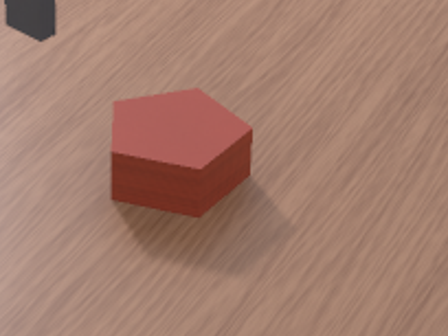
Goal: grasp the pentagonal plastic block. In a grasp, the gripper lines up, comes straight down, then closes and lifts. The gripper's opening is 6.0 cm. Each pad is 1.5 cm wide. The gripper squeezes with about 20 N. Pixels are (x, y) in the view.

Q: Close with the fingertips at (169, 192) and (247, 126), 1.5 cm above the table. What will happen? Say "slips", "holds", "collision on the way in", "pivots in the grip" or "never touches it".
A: holds
